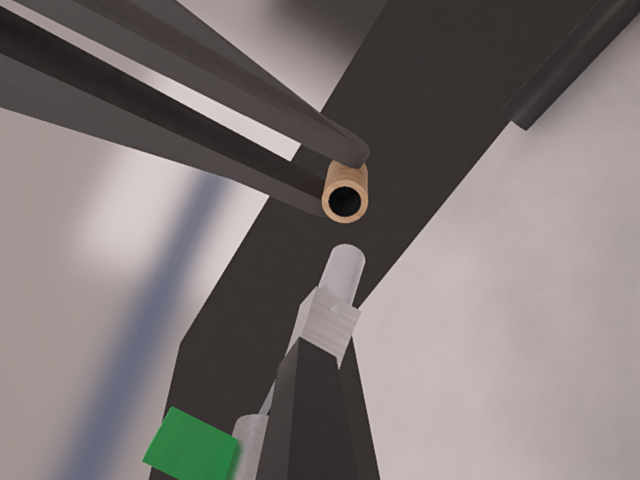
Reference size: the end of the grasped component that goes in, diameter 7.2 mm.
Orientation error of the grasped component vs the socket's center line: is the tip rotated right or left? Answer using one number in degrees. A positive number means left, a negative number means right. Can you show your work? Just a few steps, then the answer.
Tip at (348, 256)
20 mm back along its center line: (321, 333)
If it were straight, that would be at (345, 312)
The difference has a component of 22.0 px left
At about 5.74 px/mm, that's 22.0 / 5.74 = 3.8 mm
Its tail end leans asin(3.8 / 20) = 11° that way, so its tip points right
Final answer: -11
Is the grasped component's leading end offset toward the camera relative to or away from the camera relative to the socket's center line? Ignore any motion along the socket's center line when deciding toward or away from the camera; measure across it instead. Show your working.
Tip at (348, 256), socket at (344, 201)
Gap along the axis ≈ 25.1 mm
Pushed straight in, it lands at (351, 209)
Its miss has a component of 7.0 px away from the camera
Scale that way ≈ 3.65 px/mm
Offset = 7.0 / 3.65 = 1.9 mm
Final answer: Away
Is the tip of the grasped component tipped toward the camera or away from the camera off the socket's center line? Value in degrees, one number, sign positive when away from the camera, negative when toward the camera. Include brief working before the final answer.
Tip at (348, 256)
20 mm back along its center line: (321, 333)
If it were straight, that would be at (345, 312)
The difference has a component of 28.0 px away from the camera
At about 4.68 px/mm, that's 28.0 / 4.68 = 6.0 mm
Its tail end leans asin(6.0 / 20) = 17° that way, so its tip points toward the camera
Final answer: -17
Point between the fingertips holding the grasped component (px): (267, 413)
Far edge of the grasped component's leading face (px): (348, 268)
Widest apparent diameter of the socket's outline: 32 px
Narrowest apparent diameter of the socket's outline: 30 px
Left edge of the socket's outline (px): (328, 200)
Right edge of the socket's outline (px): (360, 203)
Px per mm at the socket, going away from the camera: 3.7
